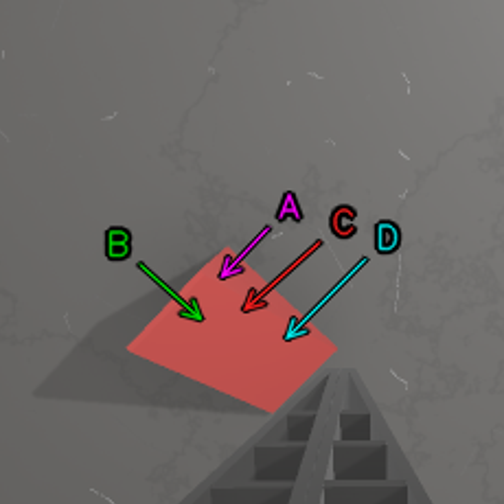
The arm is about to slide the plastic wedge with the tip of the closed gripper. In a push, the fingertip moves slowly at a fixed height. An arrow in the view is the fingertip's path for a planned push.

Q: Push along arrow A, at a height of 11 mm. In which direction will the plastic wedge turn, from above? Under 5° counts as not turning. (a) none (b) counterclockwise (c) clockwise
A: b
